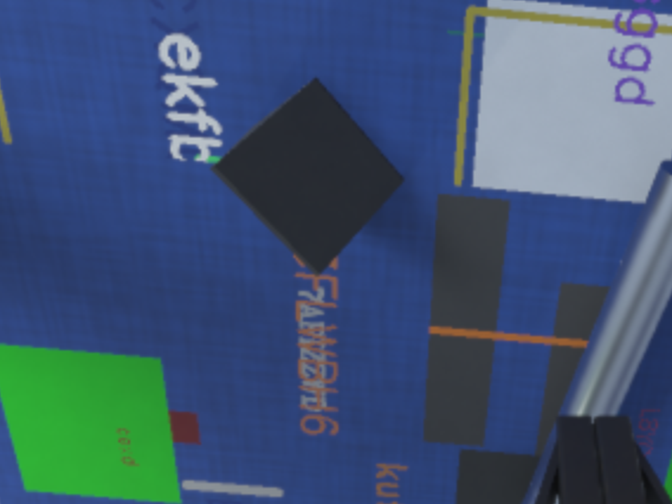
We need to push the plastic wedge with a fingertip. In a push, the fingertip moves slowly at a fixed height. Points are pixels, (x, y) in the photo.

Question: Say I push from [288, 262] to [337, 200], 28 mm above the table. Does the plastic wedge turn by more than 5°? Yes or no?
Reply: Yes
